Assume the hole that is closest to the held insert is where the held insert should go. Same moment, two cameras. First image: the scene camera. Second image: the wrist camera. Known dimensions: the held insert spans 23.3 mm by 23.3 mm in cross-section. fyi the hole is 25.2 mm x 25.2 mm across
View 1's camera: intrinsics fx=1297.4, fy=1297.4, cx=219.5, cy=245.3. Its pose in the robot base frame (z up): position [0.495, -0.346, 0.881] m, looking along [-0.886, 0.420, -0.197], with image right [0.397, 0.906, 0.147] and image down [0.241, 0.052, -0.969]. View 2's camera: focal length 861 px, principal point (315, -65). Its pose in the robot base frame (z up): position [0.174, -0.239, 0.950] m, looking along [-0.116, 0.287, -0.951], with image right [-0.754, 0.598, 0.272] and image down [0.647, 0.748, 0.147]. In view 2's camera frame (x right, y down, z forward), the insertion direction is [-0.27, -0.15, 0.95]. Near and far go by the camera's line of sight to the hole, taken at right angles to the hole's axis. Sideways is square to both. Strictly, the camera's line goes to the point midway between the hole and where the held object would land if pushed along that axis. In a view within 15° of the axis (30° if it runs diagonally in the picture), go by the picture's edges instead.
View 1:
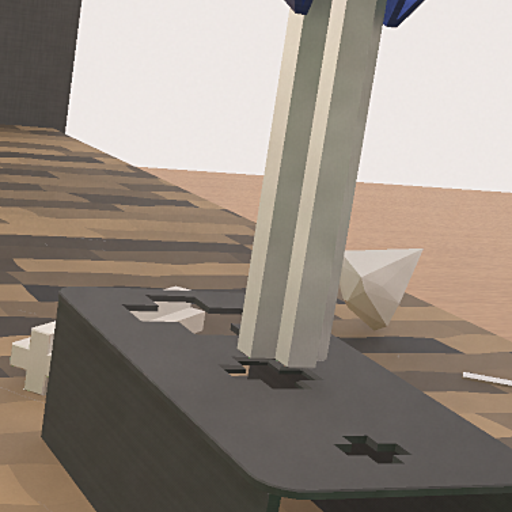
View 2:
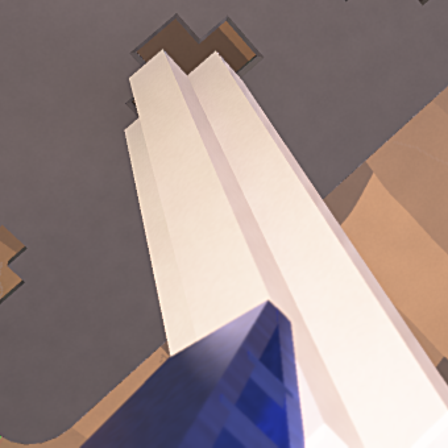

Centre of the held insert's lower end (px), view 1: (281, 355)
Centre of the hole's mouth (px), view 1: (271, 372)
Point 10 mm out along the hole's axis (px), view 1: (276, 338)
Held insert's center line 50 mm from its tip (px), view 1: (310, 175)
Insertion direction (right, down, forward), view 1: [-0.15, 0.97, 0.20]
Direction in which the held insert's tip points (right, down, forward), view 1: [-0.15, 0.97, 0.19]
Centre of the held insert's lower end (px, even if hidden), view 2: (184, 104)
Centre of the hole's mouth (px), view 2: (195, 80)
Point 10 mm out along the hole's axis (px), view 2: (203, 95)
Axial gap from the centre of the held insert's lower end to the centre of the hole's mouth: 0.64 cm
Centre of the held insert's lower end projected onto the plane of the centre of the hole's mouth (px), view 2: (180, 93)
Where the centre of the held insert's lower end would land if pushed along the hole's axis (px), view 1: (278, 377)
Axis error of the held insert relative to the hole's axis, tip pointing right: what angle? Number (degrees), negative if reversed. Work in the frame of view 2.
-1
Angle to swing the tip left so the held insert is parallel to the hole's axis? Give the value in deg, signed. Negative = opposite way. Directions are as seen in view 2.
-1
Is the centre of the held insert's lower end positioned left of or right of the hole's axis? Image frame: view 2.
Left
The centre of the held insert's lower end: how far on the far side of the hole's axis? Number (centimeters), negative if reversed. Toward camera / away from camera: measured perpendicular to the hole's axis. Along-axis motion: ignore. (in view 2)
0.14
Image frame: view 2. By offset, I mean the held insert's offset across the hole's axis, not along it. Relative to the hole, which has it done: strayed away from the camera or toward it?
away
